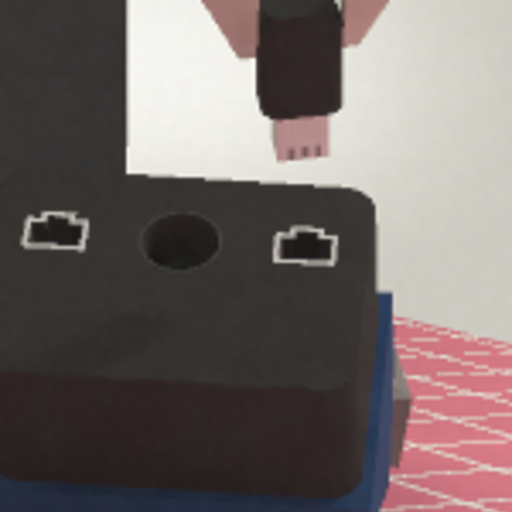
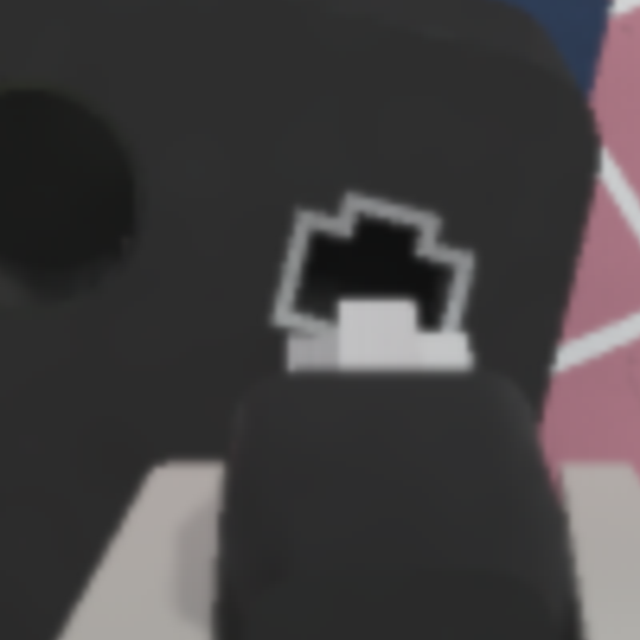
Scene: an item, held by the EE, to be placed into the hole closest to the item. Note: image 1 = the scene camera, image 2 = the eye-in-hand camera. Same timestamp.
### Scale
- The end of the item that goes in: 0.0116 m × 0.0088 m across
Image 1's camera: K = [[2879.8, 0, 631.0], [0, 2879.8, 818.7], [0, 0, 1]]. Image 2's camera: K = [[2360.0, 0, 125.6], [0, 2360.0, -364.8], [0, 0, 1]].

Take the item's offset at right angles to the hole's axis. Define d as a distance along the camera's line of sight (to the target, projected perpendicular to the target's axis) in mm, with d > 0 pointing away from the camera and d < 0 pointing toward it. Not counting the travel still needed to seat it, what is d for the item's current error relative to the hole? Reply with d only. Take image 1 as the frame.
1

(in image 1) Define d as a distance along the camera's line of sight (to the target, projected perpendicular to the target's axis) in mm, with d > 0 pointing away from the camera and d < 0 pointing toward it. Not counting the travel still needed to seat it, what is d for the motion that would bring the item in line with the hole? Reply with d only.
-1

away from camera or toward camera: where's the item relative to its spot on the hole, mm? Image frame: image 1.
away from camera, 1 mm

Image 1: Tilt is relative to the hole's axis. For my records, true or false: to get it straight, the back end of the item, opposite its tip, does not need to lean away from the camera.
False

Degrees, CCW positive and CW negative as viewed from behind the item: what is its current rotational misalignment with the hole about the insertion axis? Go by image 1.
15.2°
